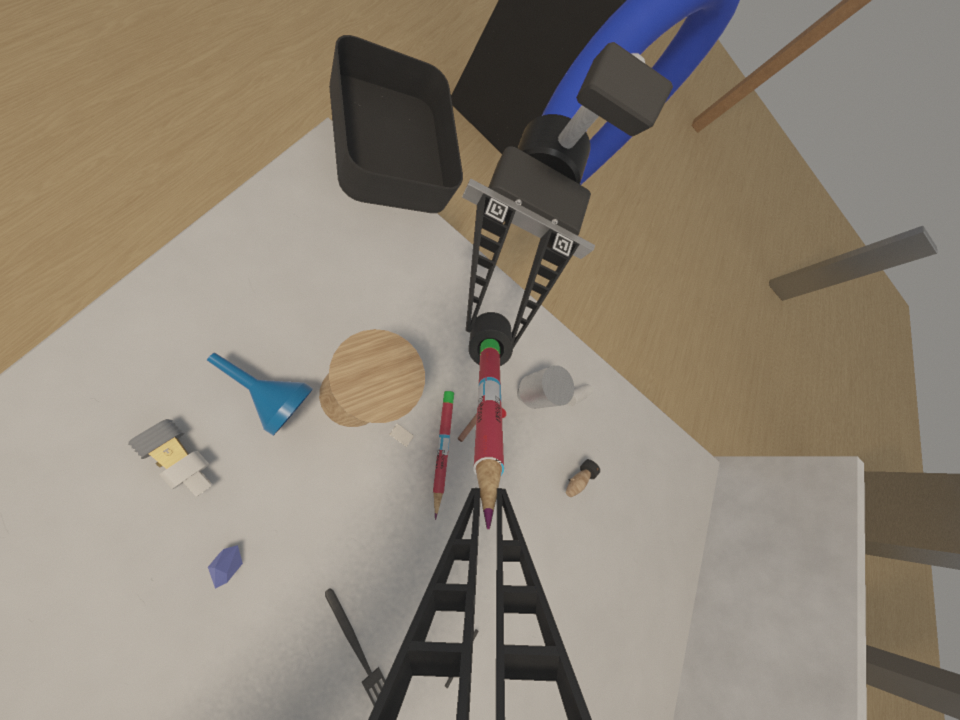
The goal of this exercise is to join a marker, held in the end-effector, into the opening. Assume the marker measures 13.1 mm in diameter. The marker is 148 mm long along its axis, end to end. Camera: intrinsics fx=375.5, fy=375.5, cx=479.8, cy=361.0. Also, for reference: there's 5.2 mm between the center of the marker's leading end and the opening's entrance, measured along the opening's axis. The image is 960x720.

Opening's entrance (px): (490, 349)
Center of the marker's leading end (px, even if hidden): (489, 346)
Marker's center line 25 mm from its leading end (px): (489, 363)
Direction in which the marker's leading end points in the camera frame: [0.03, -0.47, 0.88]
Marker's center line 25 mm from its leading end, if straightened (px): (489, 365)
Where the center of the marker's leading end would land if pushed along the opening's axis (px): (490, 343)
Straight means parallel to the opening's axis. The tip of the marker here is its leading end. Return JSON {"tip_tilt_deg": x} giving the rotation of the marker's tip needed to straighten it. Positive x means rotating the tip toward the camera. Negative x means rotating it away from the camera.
{"tip_tilt_deg": 4}
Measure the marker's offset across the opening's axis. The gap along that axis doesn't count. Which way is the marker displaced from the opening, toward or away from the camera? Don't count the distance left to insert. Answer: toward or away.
toward
